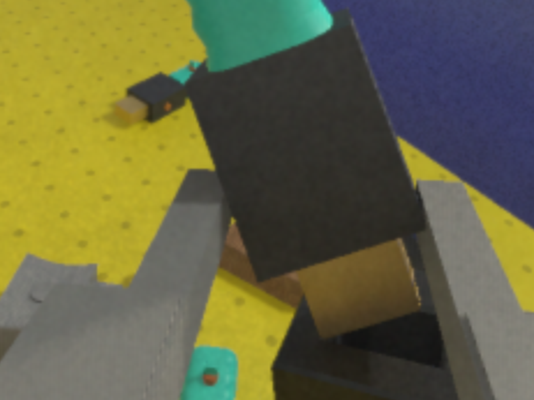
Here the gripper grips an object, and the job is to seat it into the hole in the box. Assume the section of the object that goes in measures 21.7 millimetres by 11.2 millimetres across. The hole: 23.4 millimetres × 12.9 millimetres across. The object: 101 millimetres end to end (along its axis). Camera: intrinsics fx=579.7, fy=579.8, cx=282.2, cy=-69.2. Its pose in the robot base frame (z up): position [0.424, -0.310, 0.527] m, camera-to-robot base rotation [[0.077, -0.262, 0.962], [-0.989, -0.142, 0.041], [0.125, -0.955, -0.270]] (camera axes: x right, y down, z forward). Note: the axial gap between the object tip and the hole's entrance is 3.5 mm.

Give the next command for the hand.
Swing the object's tail end 15.9° to the right and 6.5° nearer to the camera, pivoting on its tip. Turn it 18.1° clockwise, as seen from its tail end. Shift the object 3.2 mm to the right and 0.7 mm nearer to the camera. Then guide it straight in.
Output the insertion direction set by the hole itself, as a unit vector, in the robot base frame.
[-0.11, -0.23, -0.97]
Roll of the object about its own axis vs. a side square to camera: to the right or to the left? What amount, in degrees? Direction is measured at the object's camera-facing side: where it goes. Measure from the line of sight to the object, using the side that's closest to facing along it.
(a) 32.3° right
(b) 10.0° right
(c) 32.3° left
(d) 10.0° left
d
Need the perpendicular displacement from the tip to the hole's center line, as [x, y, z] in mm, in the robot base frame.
[-0.7, -3.1, 0.8]
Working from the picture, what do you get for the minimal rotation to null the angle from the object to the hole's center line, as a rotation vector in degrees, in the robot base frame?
[16, -7, 0]
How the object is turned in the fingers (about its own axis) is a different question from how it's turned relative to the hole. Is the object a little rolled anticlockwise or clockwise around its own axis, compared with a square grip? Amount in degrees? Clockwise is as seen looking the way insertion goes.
0.4° clockwise
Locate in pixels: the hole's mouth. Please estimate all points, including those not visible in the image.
(386, 324)
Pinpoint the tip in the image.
(370, 307)
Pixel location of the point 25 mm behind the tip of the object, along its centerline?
(329, 197)
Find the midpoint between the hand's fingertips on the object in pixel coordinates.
(322, 196)
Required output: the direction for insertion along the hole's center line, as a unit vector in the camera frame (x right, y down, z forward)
[0.09, 0.98, 0.15]
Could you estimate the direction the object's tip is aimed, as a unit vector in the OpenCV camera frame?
[0.35, 0.94, 0.00]
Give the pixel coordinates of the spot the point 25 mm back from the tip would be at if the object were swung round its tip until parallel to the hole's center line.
(361, 200)
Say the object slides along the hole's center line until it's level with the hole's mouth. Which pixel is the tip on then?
(371, 321)
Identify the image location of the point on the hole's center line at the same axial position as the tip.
(385, 309)
